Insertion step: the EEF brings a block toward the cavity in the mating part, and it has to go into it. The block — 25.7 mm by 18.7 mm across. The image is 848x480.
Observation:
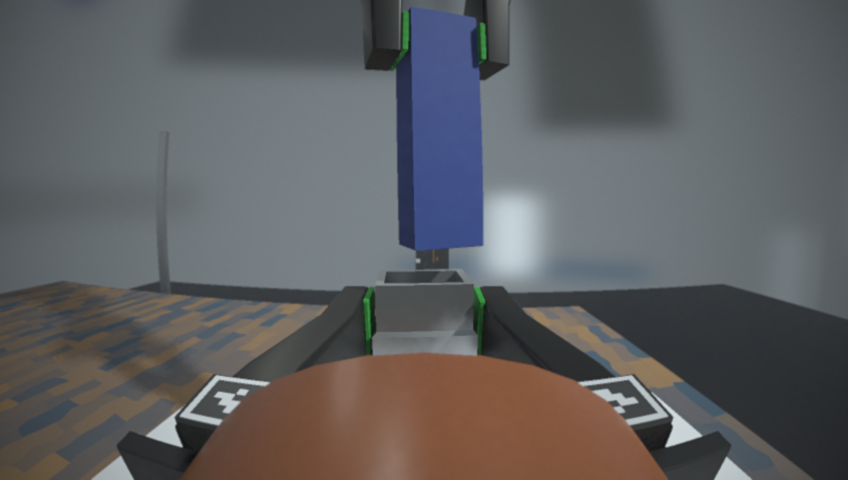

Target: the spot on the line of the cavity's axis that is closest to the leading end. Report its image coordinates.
(422, 245)
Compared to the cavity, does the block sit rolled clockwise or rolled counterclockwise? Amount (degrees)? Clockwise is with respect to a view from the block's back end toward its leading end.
17° counterclockwise
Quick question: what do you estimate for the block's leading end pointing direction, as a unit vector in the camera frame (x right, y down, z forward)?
[0.02, 0.99, 0.11]
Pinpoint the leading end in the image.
(440, 245)
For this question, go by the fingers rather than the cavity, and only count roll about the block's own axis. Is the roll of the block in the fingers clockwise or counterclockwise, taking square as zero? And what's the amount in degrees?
4° counterclockwise
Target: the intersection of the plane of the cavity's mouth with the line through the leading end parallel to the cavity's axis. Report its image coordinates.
(440, 276)
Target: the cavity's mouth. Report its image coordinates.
(422, 276)
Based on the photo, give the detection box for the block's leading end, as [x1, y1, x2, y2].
[398, 240, 483, 251]
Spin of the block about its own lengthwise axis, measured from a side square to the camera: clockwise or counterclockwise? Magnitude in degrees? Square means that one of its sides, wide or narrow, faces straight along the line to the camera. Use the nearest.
23° counterclockwise
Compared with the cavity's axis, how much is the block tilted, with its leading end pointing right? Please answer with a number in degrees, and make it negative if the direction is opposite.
1
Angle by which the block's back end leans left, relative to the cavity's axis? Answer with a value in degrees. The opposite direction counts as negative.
1
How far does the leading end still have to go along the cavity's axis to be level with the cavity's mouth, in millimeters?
11.4 mm
